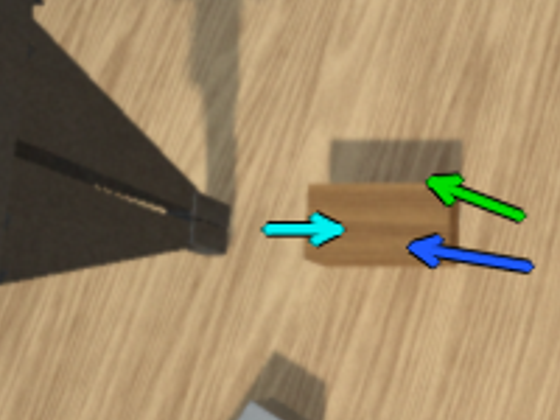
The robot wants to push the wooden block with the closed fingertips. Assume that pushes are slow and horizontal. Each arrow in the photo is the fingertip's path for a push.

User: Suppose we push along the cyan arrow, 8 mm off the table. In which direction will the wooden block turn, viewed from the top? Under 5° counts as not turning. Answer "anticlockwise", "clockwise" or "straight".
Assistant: straight
